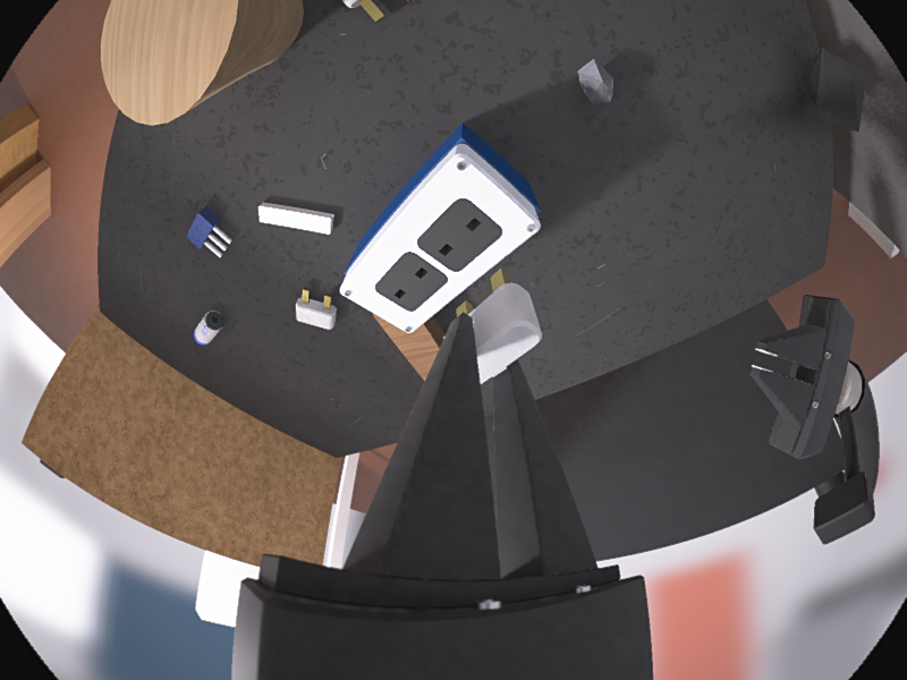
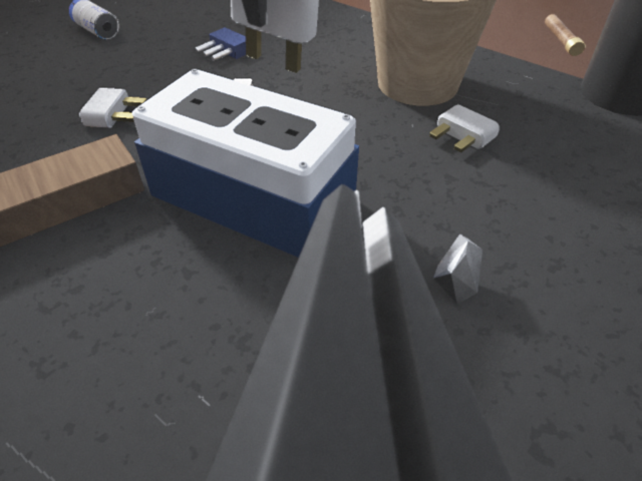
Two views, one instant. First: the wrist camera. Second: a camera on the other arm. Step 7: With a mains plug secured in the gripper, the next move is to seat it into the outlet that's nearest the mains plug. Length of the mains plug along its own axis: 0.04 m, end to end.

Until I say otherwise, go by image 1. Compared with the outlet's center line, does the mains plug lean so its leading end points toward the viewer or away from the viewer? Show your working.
If it were straight, the mains plug would be seen about 40° from end-on
It's seen about 37° from end-on
Its rear end leans 40 - 37 = 3° toward the viewer, so its leading end points away from the viewer
Answer: Away
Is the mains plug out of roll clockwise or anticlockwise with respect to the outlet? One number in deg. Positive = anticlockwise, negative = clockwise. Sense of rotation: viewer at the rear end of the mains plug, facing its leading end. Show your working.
Across its leading end, its midline runs from (459, 310) to (503, 270)
Matched to the outlet, that would run from (458, 310) to (504, 270)
So it's rolled about 2° anticlockwise
Answer: 2
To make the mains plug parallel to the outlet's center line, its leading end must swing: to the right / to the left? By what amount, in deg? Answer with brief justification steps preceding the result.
Leading end at (480, 291)
30 mm back along its center line: (487, 340)
If it were straight, that would be at (482, 343)
The difference has a component of 5.4 px to the right
At about 2.72 px/mm, that's 5.4 / 2.72 = 2.0 mm
Its rear end leans asin(2.0 / 30) = 4° that way, so its leading end points to the left
Answer: Right, 4°
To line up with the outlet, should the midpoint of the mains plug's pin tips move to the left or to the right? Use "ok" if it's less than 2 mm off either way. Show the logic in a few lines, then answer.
Leading end at (480, 291), outlet at (459, 237)
Gap along the axis ≈ 44.2 mm
Pushed straight in, it lands at (479, 238)
Its miss has a component of 20.0 px to the right
Scale that way ≈ 1.86 px/mm
Offset = 20.0 / 1.86 = 10.8 mm
Answer: Left
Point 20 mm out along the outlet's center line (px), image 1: (457, 258)
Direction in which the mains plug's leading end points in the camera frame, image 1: [-0.02, -0.71, 0.70]
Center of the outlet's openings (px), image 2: (275, 127)
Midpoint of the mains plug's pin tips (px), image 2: (273, 63)
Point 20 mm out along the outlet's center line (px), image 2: (272, 95)
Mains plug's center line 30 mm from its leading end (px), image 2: (273, 2)
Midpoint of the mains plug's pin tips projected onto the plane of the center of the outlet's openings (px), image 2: (278, 138)
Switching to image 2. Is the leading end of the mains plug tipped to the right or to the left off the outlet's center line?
Left
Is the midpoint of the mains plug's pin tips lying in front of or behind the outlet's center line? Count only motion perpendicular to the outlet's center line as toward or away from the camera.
In front
